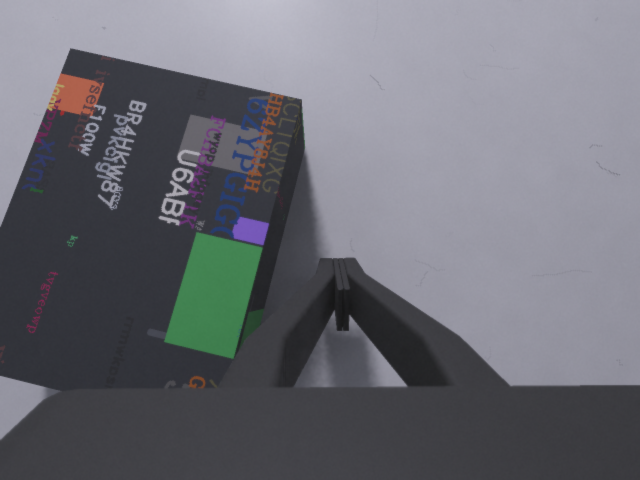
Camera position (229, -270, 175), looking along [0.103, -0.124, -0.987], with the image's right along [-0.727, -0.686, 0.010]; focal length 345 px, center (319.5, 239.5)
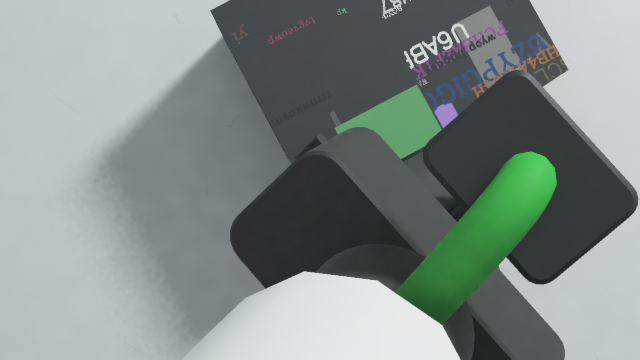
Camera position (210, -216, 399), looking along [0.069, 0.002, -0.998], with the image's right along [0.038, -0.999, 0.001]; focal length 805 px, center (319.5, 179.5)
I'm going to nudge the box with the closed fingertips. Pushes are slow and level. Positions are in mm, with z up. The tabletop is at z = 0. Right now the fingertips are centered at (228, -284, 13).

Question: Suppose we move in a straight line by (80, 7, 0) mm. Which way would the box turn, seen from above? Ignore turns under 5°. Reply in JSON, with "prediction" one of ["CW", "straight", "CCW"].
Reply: {"prediction": "CCW"}

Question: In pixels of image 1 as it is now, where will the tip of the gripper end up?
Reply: (209, 173)

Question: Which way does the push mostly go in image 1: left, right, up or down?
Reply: left

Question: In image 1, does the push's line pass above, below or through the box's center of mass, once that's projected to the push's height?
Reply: Above it

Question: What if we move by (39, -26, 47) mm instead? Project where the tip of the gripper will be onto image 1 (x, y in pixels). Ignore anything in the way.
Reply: (313, 138)

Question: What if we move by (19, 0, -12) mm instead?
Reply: (308, 250)

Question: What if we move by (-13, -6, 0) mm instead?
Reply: (366, 284)

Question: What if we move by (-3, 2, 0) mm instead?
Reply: (339, 282)
